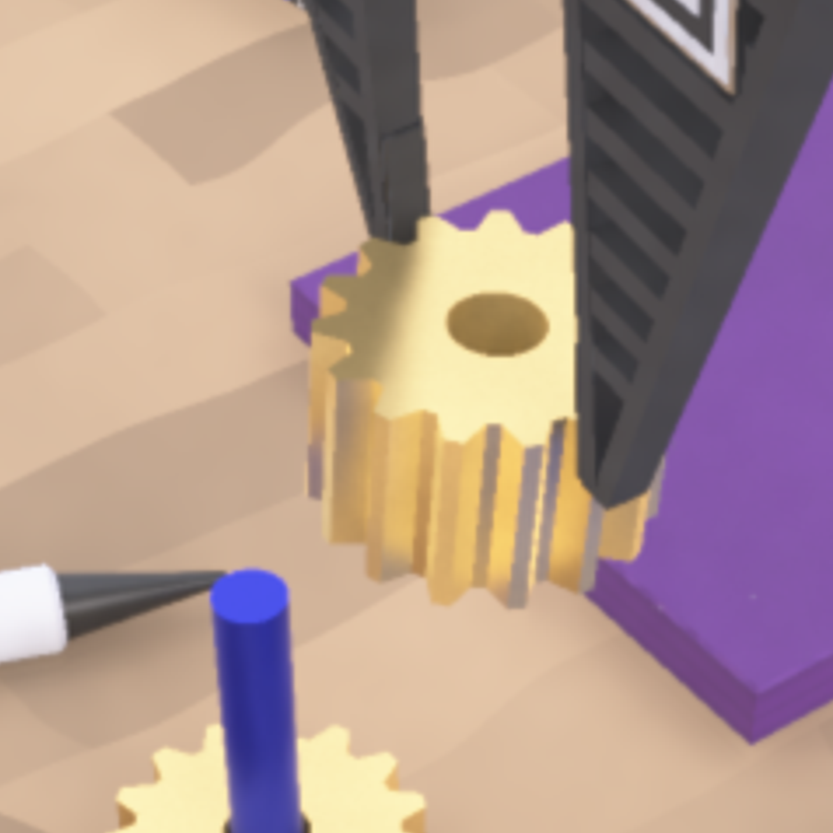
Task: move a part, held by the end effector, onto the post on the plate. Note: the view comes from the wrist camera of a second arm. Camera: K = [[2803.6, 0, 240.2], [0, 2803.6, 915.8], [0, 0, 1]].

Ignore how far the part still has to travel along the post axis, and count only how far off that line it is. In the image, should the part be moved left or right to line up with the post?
Left
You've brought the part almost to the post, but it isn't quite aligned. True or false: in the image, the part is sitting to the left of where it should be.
False
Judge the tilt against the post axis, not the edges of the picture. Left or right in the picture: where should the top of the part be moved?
Left
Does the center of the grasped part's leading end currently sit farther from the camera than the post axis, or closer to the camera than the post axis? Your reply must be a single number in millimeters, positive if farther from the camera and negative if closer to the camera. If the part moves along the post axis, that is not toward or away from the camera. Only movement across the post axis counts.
11.5
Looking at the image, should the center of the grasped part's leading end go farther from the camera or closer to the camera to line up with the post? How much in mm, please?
11.5 mm closer
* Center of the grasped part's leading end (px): (481, 488)
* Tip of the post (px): (249, 595)
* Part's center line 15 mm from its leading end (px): (492, 372)
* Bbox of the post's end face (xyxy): [210, 568, 289, 623]
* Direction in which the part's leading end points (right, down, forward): [-0.01, 0.64, 0.77]
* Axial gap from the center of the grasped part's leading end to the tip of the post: 3.1 mm
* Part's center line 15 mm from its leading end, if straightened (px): (483, 371)
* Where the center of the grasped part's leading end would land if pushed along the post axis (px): (481, 511)
